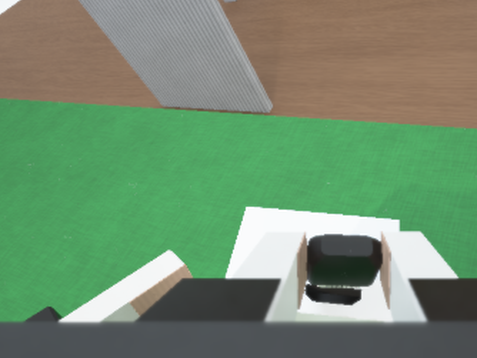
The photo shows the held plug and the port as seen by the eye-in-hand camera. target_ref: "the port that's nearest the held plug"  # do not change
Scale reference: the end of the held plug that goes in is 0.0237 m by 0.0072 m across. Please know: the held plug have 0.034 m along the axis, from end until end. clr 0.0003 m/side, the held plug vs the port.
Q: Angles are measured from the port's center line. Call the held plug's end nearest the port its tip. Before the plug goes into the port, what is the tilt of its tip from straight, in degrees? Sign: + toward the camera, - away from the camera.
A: -6°
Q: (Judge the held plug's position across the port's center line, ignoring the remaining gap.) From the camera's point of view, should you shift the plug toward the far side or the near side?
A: The near side
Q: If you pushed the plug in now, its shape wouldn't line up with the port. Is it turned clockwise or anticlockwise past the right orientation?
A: It's turned anticlockwise past it.
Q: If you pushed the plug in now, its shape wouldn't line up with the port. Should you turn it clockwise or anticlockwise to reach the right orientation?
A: Turn it clockwise.
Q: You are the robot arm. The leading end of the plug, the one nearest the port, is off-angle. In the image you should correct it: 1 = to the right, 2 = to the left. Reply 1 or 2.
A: 1
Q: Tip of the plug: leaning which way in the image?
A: Left
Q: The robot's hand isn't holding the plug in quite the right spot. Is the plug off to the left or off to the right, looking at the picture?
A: It's off to the right.
